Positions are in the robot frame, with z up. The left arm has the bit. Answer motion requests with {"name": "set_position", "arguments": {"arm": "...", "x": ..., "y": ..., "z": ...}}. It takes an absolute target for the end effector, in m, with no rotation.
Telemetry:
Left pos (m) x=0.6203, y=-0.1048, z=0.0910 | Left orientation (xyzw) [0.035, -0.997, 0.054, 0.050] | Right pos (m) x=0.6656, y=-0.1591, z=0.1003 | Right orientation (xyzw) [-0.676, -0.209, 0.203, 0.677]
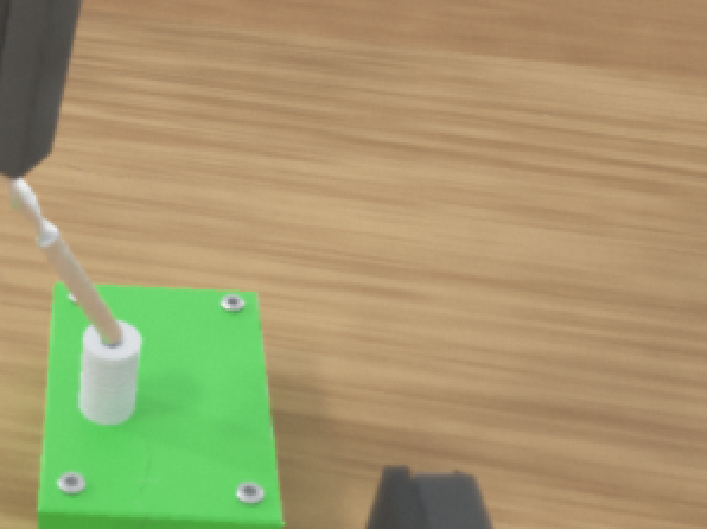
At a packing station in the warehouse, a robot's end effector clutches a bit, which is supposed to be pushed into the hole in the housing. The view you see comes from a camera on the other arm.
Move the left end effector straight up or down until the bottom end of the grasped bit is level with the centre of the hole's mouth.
{"name": "set_position", "arguments": {"arm": "left", "x": 0.6203, "y": -0.1048, "z": 0.0792}}
